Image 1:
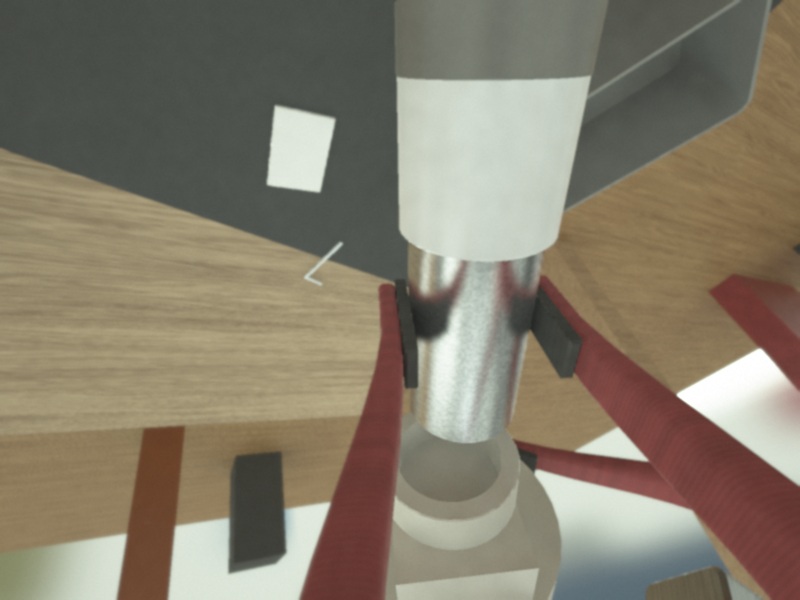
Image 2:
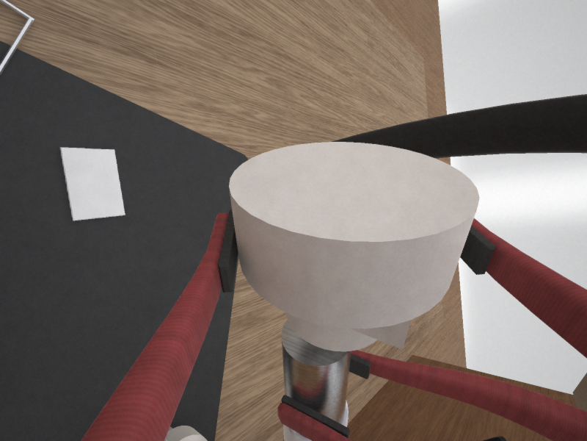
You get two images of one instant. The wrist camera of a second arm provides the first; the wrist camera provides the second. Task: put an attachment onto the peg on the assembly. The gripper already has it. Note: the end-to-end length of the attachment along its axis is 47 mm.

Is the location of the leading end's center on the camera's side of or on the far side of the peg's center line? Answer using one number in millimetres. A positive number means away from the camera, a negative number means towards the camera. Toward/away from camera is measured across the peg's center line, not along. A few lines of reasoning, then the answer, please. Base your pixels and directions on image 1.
Image 1: leading end at (448, 453), peg at (460, 399)
Image 2: leading end at (335, 306), peg at (316, 334)
Let g be the gap along the axis, d the offset away from image 1's camera, and s the offset to the right in image 1
s ≈ -1.9 mm
In image 1 it looks 12.9 mm out along the axis: 0.7 g - 0.71 d - 0.01 s = 12.9
In image 2 it looks 6.1 mm across the axis (right is positive): -0.99 d - 0.14 s = 6.1
Solving: g = 12.4 mm, d = -5.9 mm
=> -5.9
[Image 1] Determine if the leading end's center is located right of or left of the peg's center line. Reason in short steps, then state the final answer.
Leading end at (448, 453), peg at (460, 399)
Gap along the axis ≈ 12.3 mm
Pushed straight on, it lands at (450, 417)
Its miss has a component of 8.1 px left
Scale that way ≈ 4.37 px/mm
Offset = 8.1 / 4.37 = 1.9 mm
=> Left
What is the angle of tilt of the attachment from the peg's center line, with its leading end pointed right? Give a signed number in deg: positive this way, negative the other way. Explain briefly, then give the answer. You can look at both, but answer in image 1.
Leading end at (448, 453)
30 mm back along its center line: (448, 524)
If it were straight, that would be at (442, 521)
The difference has a component of 5.9 px right
At about 3.61 px/mm, that's 5.9 / 3.61 = 1.6 mm
Its back end leans asin(1.6 / 30) = 3° that way, so its leading end points left
=> -3
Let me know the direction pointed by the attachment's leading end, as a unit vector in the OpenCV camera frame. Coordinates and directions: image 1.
[-0.06, -0.86, -0.50]
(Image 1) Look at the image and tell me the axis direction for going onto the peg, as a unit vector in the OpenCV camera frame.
[-0.01, -0.85, -0.53]
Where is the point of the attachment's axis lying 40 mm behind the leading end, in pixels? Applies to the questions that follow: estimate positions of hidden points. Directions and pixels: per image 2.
(344, 198)
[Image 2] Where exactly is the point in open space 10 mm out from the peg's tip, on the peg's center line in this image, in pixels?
(316, 312)
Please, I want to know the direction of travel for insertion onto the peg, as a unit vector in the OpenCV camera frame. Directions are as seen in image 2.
[0.02, 0.89, 0.46]
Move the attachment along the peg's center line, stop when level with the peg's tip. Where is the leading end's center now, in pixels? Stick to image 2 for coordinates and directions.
(334, 332)
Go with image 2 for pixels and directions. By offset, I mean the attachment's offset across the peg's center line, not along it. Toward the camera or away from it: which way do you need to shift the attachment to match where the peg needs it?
Toward
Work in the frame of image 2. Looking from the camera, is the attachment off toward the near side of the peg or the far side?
Far side
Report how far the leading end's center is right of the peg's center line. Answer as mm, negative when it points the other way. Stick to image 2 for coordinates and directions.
6.1
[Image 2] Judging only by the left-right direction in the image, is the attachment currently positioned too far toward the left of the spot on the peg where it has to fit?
No
